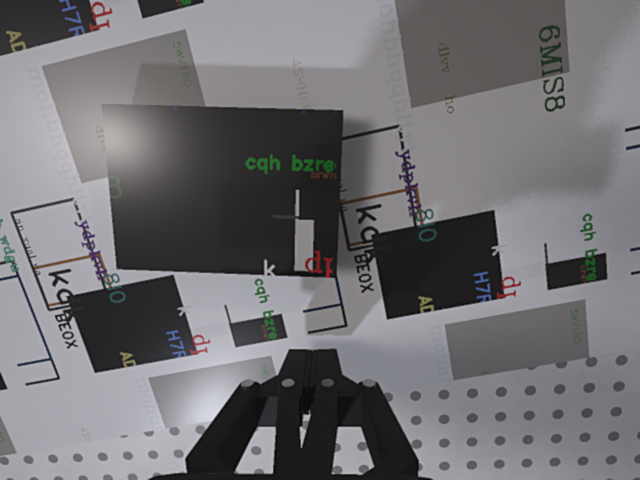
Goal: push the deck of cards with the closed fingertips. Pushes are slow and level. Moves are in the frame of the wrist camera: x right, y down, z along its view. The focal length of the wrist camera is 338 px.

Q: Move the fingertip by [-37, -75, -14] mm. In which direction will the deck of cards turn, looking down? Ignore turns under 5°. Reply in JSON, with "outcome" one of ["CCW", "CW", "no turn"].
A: {"outcome": "no turn"}
